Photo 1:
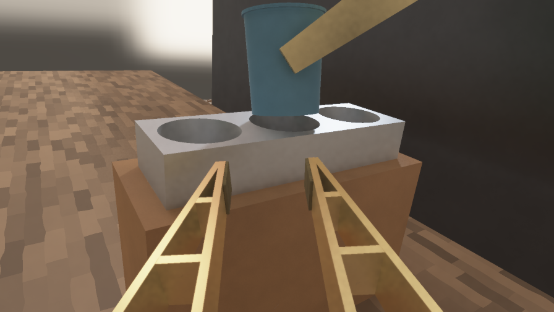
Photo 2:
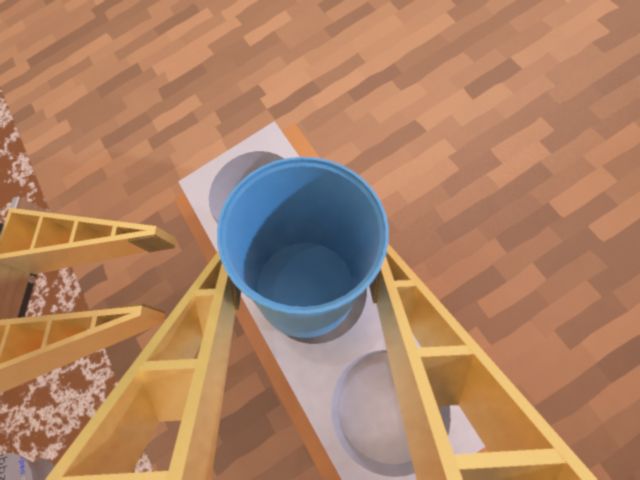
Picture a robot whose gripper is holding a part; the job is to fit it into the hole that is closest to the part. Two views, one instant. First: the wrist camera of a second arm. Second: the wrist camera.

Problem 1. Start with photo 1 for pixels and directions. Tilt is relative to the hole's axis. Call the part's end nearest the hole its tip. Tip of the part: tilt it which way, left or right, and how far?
6° to the left
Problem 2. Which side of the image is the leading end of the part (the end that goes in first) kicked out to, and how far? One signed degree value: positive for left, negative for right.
-6°
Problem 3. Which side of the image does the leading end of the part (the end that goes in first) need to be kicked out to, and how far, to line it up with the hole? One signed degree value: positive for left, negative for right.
6°
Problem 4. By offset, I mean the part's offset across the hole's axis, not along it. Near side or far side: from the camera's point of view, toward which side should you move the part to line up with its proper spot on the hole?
Far side
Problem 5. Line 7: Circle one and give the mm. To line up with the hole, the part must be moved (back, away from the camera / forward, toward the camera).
Back, away from the camera, 3.1 mm
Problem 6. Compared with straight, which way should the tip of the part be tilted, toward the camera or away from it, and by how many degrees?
Away from the camera, 9°
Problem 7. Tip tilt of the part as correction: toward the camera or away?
As correction, the tip should be tilted 9° away from the camera.
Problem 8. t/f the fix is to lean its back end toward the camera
true
